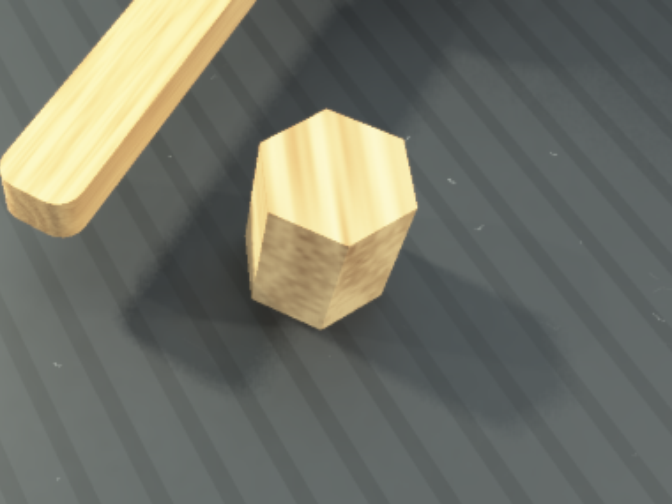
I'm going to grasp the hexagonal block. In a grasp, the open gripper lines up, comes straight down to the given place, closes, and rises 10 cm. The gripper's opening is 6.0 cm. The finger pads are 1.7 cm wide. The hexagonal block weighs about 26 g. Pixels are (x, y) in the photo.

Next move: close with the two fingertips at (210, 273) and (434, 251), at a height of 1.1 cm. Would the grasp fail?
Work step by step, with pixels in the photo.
Way in: clear.
The fingers overlap it by 3.0 cm from their tips.
Width at the pads: 3.5 cm
Once gripped, the pads press on it head-on.
Weight: about 26 g
Center of mass: (323, 223), 0.7 cm horizontally from the middle of where it's gripped
The pads can hold that.
Answer: No.
